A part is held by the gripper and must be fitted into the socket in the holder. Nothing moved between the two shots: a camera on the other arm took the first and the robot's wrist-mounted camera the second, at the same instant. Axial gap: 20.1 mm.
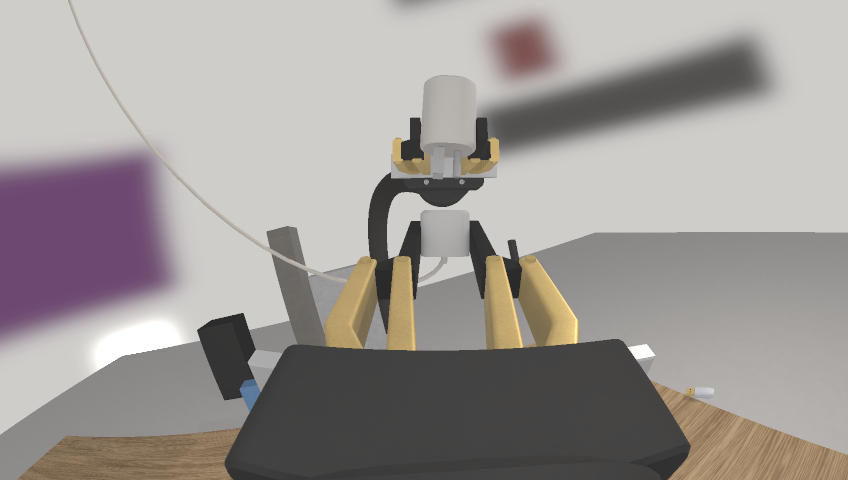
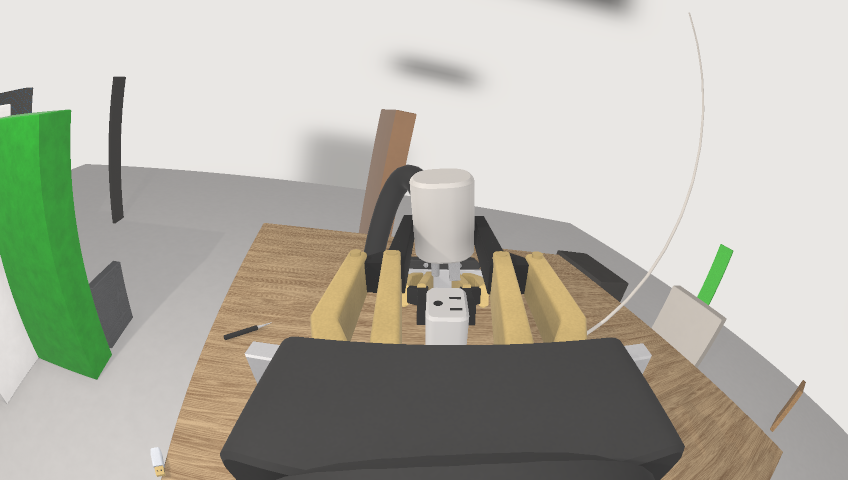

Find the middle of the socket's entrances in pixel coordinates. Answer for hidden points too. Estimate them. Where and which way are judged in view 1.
(444, 211)

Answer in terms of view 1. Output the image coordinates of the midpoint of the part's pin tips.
(446, 177)

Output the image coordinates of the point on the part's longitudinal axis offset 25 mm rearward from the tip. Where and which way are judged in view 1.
(448, 137)

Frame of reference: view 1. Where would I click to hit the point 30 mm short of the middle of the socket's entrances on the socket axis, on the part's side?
(443, 160)

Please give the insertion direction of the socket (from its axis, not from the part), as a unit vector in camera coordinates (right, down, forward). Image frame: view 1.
[0.01, 1.00, 0.05]

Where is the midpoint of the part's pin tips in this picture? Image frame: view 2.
(445, 274)

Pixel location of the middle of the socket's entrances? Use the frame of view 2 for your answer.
(447, 303)

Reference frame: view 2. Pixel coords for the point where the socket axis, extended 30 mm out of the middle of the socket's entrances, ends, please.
(449, 260)

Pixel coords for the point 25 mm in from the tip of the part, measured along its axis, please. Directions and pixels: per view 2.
(444, 237)

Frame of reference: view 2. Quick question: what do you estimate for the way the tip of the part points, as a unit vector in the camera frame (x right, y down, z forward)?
[0.06, 0.88, 0.46]

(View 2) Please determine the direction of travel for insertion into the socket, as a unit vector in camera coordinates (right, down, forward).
[0.00, 0.93, 0.37]

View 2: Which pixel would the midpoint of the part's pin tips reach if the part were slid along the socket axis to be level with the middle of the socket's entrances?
(444, 302)

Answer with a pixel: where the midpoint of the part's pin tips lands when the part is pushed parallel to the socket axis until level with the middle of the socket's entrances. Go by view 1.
(447, 211)

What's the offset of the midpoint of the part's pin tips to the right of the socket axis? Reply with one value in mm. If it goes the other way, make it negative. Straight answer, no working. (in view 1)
+1.8

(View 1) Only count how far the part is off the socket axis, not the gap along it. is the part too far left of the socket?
no

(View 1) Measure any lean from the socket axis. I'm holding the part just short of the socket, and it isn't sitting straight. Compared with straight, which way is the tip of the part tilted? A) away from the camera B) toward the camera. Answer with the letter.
B

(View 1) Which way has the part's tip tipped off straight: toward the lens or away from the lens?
Toward the lens, by 6°.

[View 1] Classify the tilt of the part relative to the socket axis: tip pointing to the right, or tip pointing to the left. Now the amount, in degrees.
3 degrees left

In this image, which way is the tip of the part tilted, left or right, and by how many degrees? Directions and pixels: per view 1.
Left, 3 degrees

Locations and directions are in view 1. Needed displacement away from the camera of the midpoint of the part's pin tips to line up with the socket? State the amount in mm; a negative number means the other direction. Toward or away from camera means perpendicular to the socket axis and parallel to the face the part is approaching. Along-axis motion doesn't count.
+0.3

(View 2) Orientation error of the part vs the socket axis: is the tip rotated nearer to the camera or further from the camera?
Further

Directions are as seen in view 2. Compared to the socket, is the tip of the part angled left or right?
Right.

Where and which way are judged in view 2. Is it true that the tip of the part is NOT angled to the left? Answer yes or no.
yes
